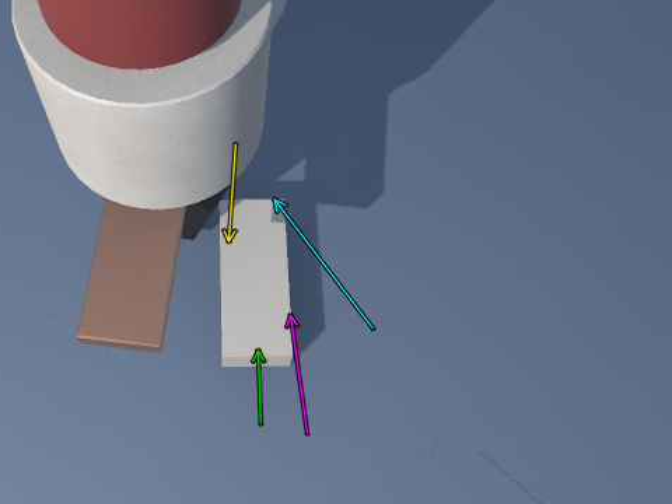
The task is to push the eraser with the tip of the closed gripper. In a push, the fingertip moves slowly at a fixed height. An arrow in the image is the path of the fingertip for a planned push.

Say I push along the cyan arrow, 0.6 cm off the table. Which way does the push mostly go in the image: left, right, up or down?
up

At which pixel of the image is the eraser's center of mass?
[253, 281]

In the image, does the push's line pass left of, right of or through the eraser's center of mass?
Right of it

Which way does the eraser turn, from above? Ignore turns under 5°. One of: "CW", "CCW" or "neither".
CCW
